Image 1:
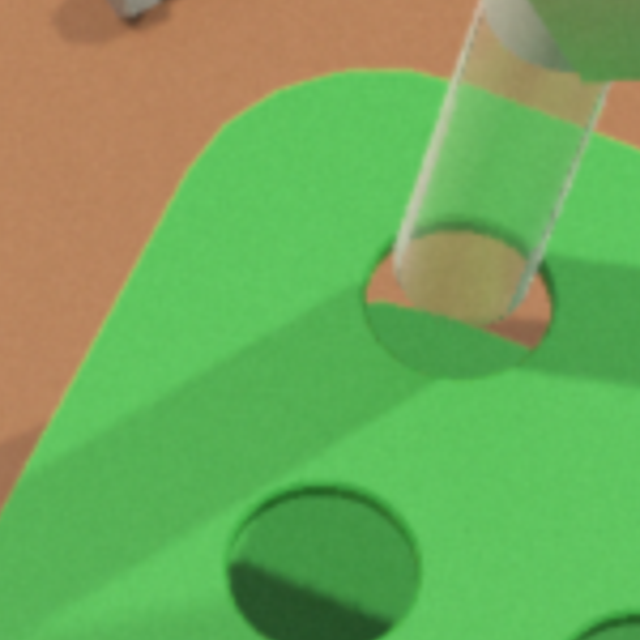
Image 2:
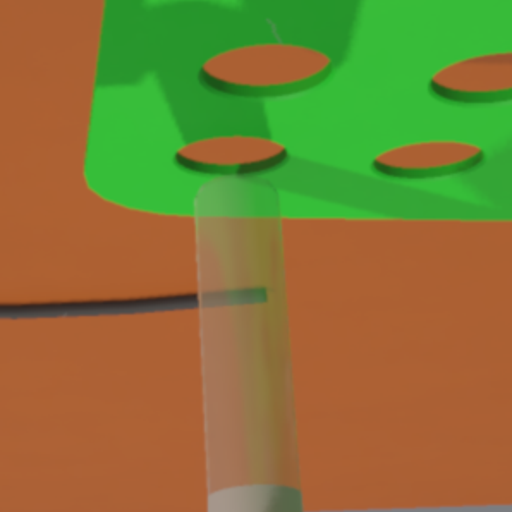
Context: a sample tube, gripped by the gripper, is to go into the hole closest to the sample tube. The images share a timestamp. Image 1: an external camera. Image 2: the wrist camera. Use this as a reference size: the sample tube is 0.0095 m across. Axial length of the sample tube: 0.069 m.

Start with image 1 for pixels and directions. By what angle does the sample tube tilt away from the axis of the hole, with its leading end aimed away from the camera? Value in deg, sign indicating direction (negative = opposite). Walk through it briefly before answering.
Leading end at (460, 271)
20 mm back along its center line: (515, 123)
If it were straight, that would be at (477, 107)
The difference has a component of 10.7 px towards the camera
At about 12.99 px/mm, that's 10.7 / 12.99 = 0.8 mm
Its tail end leans asin(0.8 / 20) = 2° that way, so its leading end points away from the camera
Answer: 2
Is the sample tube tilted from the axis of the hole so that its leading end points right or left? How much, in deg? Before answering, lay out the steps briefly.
Leading end at (460, 271)
20 mm back along its center line: (515, 123)
If it were straight, that would be at (477, 107)
The difference has a component of 39.7 px right
At about 15.61 px/mm, that's 39.7 / 15.61 = 2.5 mm
Its tail end leans asin(2.5 / 20) = 7° that way, so its leading end points left
Answer: 7 deg left
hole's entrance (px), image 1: (458, 296)
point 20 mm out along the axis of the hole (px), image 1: (475, 136)
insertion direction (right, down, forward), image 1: [-0.01, 0.53, 0.85]
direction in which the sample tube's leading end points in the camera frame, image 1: [-0.13, 0.48, 0.87]
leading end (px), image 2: (236, 191)
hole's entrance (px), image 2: (231, 158)
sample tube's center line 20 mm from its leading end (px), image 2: (246, 359)
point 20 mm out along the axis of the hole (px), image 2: (237, 330)
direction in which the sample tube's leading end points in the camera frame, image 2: [-0.04, -0.91, 0.41]
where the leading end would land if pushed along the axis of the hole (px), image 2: (235, 158)
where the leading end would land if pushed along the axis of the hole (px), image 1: (457, 302)
